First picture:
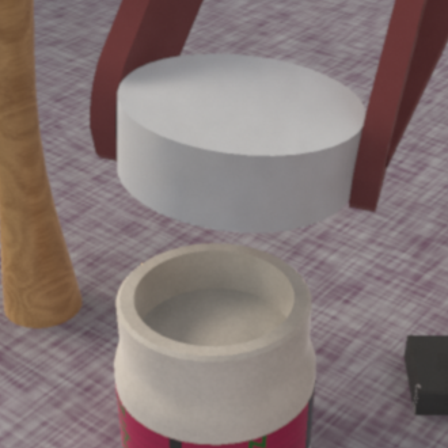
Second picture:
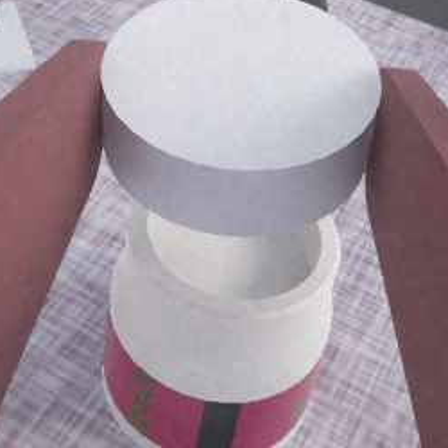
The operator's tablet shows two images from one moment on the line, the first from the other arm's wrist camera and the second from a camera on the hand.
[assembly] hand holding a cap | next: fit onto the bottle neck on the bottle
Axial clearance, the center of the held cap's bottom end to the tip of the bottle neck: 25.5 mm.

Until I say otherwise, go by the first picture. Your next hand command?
Swing the cap's upper end 5.1 degrees left and 2.3 degrees towards the camera, pivoting on its leading end. Shift the cap 4.3 mm left and 3.1 mm towards the camera. Then slide it straight on.
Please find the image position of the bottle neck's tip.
(213, 295)
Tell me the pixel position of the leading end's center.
(235, 173)
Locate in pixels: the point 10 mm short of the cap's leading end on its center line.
(240, 121)
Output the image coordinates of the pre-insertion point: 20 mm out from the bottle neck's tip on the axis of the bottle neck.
(212, 208)
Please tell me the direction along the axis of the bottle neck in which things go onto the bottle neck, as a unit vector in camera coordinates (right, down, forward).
[0.00, 0.75, 0.67]
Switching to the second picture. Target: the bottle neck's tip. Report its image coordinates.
(235, 229)
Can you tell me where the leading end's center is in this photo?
(235, 134)
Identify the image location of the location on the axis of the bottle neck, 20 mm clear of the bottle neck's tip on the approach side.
(251, 146)
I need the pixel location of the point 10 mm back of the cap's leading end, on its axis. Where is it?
(239, 88)
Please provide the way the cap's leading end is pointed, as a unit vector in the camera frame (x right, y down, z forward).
[-0.04, 0.80, 0.60]
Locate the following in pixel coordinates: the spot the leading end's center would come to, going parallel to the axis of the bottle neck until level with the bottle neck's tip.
(215, 243)
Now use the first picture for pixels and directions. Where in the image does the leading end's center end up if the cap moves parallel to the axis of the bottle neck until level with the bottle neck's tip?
(235, 286)
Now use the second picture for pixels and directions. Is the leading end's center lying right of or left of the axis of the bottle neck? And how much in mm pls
Left, 3.1 mm
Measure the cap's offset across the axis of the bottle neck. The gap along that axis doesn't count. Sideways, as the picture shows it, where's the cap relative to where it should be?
Too far left
